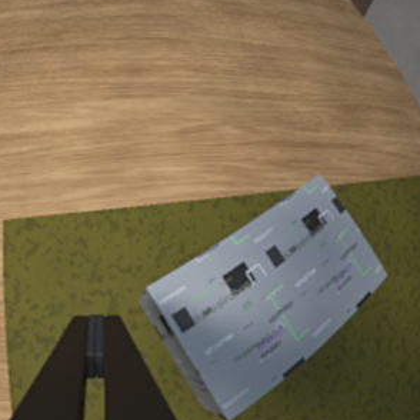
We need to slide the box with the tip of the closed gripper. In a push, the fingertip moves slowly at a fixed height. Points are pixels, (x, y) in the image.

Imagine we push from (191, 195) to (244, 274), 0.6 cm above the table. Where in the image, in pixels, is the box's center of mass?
(270, 291)

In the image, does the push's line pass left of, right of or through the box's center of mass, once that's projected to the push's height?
Through it

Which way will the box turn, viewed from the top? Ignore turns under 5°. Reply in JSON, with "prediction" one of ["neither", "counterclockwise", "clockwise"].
{"prediction": "neither"}
